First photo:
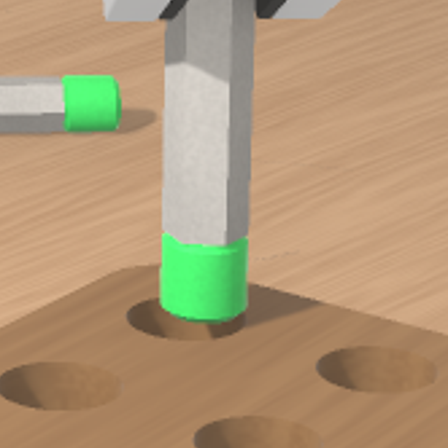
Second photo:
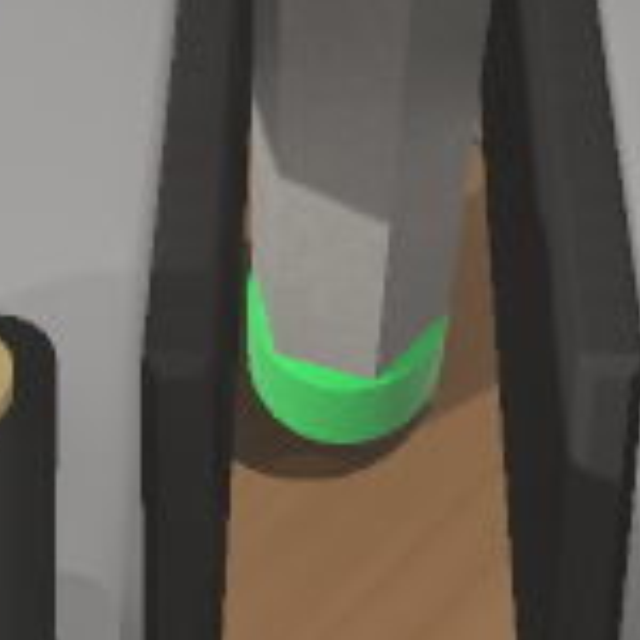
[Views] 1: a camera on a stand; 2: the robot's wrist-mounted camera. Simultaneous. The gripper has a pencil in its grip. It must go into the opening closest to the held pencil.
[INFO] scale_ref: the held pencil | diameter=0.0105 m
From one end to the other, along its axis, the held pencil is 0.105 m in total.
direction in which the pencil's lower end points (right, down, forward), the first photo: [-0.10, 0.89, 0.45]
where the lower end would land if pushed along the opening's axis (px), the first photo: (203, 319)
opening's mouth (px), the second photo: (310, 349)
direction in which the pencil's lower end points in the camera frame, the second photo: [-0.12, 0.52, 0.85]
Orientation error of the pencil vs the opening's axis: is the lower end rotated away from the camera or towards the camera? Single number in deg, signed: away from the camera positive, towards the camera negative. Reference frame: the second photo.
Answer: 0.0
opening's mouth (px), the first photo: (186, 318)
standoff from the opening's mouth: 1.2 mm
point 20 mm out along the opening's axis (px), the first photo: (190, 165)
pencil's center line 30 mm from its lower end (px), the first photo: (208, 78)
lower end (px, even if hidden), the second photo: (345, 356)
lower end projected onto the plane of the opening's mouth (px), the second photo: (344, 364)
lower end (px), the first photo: (203, 310)
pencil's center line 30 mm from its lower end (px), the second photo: (360, 130)
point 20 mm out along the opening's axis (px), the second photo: (316, 208)
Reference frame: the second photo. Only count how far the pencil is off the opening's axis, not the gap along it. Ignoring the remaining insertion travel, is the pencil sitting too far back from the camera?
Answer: No.
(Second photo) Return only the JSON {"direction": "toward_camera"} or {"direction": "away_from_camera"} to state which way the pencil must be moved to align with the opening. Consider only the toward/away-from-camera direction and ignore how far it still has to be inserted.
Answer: {"direction": "away_from_camera"}
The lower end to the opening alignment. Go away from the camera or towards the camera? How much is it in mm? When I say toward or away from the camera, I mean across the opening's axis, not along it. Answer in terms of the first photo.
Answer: away, 0.4 mm
